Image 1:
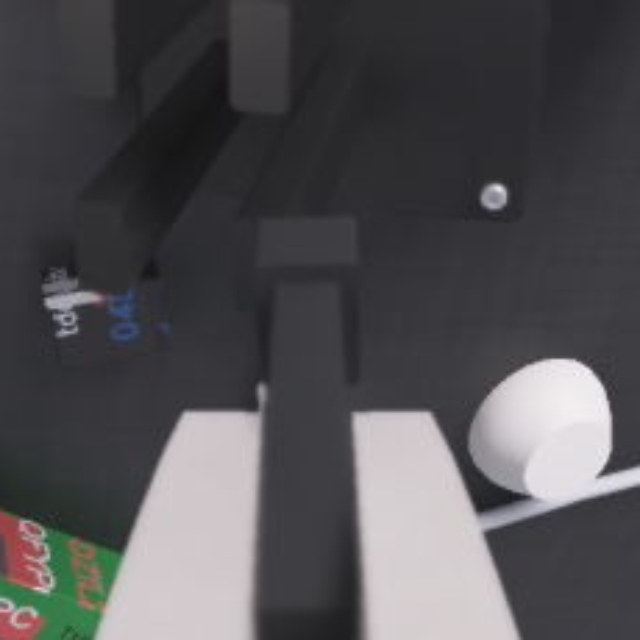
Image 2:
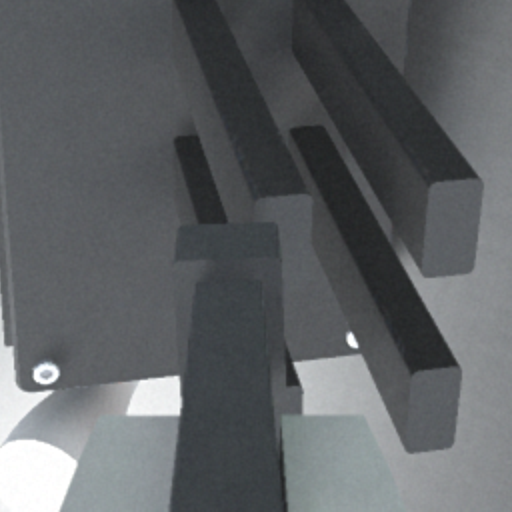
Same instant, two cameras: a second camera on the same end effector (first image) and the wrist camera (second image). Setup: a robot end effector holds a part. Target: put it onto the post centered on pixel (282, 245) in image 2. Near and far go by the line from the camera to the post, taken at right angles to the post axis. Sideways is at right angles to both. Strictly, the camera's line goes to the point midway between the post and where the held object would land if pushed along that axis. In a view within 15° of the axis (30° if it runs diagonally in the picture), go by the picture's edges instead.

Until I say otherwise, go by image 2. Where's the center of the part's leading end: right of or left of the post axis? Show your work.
Leading end at (230, 295), post at (282, 245)
Gap along the axis ≈ 4.8 mm
Pushed straight on, it lands at (222, 269)
Its miss has a component of 64.2 px left
Scale that way ≈ 9.15 px/mm
Offset = 64.2 / 9.15 = 7.0 mm
Answer: left
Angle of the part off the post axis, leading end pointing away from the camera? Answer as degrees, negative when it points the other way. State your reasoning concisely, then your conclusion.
If it were straight, the part would be seen about 38° from end-on
It's seen about 28° from end-on
Its tail end leans 38 - 28 = 10° closer to the camera, so its leading end points farther from the camera
Answer: 10
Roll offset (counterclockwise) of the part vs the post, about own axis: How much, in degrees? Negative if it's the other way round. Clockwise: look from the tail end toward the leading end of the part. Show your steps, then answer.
Across its leading end, its midline runs from (180, 297) to (280, 293)
Matched to the post, that would run from (180, 295) to (280, 295)
So it's rolled about 2° counterclockwise
Answer: 2
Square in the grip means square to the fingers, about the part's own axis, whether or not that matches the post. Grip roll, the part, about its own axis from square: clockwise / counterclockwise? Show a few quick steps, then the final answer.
Across its leading end, its midline runs from (180, 297) to (280, 293)
Square in the fingers, that would run from (180, 295) to (280, 295)
So it's rolled about 2° counterclockwise
Answer: counterclockwise
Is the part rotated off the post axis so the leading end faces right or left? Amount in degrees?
right, 8°
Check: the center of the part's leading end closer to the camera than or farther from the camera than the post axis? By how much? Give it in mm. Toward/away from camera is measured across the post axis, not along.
farther, 0.2 mm
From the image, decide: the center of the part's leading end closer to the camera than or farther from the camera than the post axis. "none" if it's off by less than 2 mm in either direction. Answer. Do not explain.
none
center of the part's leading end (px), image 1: (308, 278)
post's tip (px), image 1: (259, 269)
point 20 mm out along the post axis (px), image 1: (214, 365)
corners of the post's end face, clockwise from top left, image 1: (231, 217), (287, 223), (286, 318), (233, 312)
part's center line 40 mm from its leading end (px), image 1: (308, 574)
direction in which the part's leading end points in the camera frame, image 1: [0.00, -0.45, 0.89]
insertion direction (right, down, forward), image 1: [0.19, -0.32, 0.93]
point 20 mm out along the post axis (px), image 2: (330, 364)
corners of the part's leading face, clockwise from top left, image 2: (176, 224), (278, 220), (283, 364), (184, 368)
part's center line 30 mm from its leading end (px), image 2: (230, 475)
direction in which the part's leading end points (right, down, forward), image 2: [0.00, -0.26, 0.97]
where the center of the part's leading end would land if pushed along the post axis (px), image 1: (316, 257)
